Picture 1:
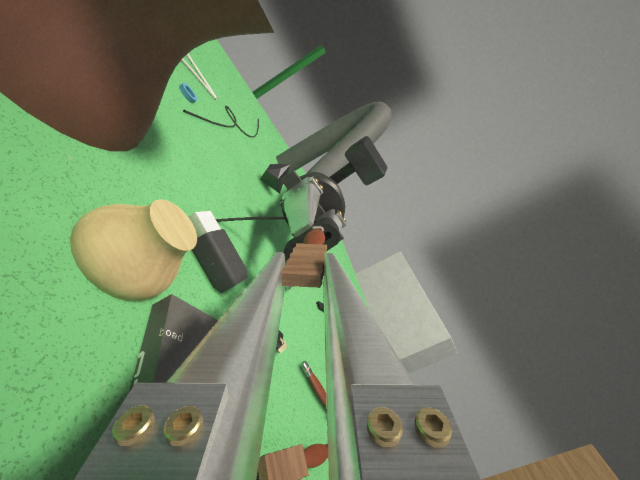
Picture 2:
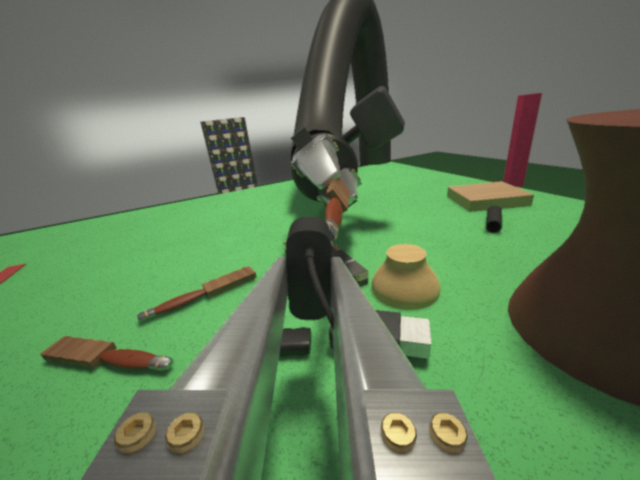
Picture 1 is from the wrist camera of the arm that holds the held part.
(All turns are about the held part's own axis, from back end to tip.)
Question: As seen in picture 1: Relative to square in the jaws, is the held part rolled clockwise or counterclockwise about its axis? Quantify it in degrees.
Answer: 0°
